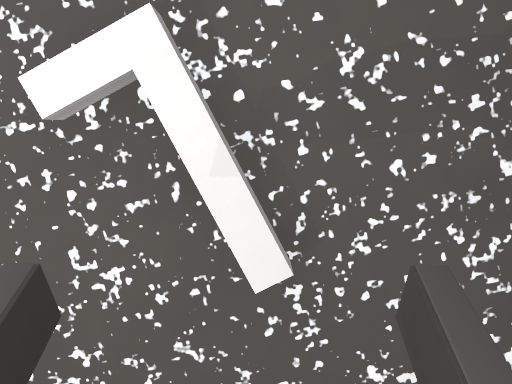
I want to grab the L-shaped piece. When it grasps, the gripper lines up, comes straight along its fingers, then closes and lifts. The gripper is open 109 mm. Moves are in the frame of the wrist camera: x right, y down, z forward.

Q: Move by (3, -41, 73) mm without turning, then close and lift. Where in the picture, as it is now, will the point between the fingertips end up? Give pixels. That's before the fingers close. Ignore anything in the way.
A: (243, 172)

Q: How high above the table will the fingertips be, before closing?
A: 10 mm

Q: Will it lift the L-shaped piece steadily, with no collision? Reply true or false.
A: true
